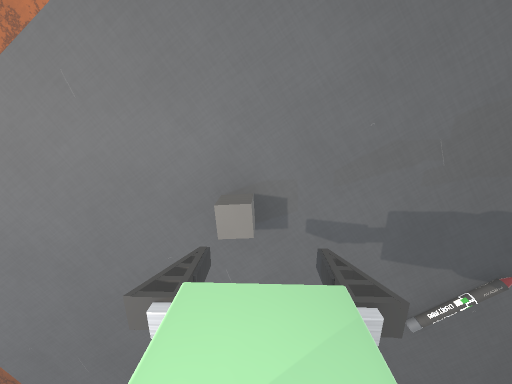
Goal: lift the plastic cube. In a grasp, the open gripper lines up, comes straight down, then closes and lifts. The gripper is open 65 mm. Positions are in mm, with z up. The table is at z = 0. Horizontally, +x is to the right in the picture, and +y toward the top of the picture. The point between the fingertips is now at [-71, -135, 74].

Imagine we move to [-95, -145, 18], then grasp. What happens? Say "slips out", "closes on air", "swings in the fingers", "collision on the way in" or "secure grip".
secure grip

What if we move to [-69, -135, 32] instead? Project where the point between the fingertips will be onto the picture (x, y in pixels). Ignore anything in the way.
[266, 227]

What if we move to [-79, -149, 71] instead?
[251, 273]

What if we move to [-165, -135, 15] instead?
[159, 218]

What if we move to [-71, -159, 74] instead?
[262, 289]

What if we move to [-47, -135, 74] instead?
[303, 257]

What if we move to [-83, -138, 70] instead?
[245, 257]

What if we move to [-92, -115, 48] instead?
[234, 211]

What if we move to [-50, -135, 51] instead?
[292, 239]
